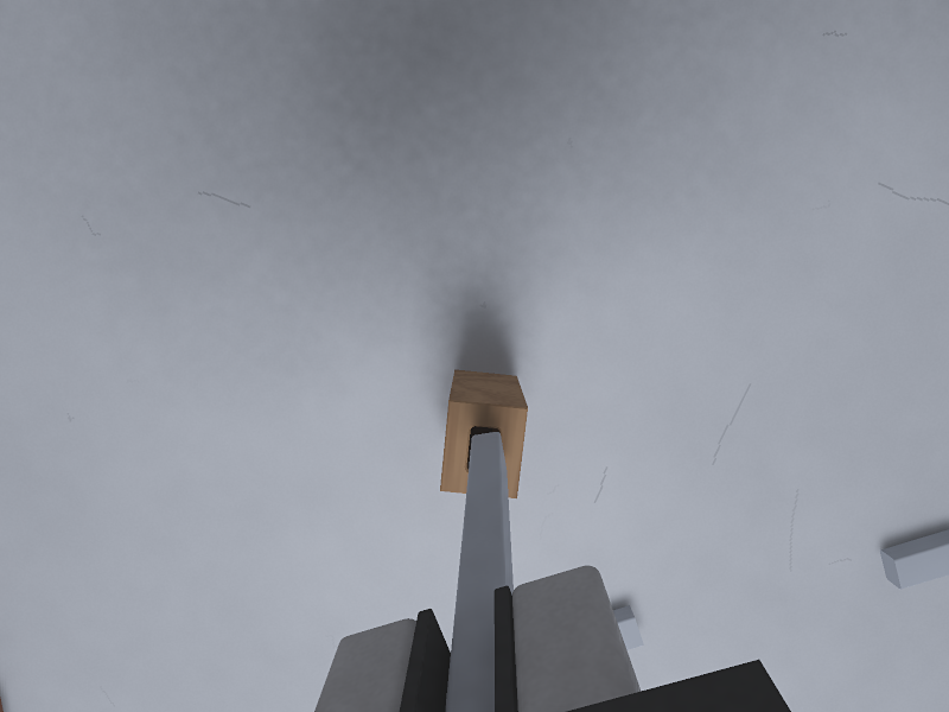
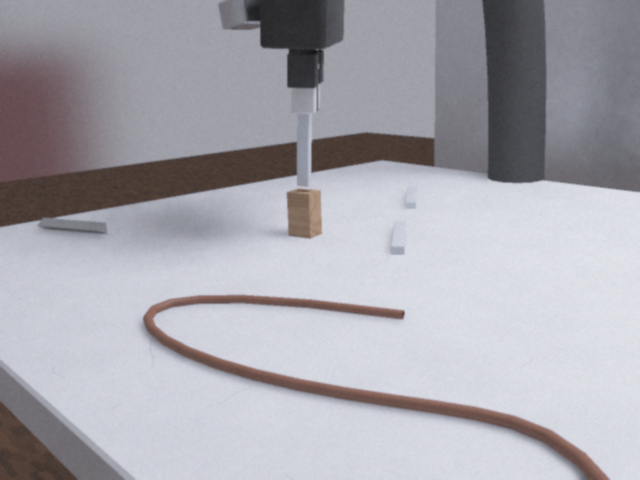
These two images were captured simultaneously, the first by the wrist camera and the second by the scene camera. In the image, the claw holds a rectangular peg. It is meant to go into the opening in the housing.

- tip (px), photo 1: x=489, y=455
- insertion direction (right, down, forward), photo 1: [0.00, -0.16, 0.99]

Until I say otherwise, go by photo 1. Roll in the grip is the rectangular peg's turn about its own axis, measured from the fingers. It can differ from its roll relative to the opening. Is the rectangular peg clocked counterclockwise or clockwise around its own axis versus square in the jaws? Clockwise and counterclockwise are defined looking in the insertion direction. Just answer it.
clockwise
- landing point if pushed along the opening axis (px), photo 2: x=304, y=190

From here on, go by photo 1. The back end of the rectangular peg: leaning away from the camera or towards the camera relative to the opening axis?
away

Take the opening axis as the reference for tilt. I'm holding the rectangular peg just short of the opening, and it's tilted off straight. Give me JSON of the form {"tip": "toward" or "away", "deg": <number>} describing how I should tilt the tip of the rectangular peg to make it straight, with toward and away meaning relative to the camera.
{"tip": "away", "deg": 4}

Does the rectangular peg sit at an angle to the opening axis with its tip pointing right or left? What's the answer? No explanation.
right

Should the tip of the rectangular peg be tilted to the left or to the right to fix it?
The tip should be tilted to the left.
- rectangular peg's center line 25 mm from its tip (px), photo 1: x=488, y=502

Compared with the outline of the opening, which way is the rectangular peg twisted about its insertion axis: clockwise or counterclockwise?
It's twisted counterclockwise.

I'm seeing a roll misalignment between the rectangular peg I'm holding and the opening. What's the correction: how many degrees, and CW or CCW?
16° CW
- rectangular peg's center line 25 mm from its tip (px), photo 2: x=304, y=158
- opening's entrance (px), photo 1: x=483, y=450
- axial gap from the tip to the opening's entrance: 4.6 mm
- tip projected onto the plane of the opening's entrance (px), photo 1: x=489, y=449
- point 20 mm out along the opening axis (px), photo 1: x=484, y=479

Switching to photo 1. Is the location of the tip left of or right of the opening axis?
right
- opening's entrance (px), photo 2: x=303, y=190
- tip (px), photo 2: x=303, y=185

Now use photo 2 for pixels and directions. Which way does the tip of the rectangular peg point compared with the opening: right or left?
Left

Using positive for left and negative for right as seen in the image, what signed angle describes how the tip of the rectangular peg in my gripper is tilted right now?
3°
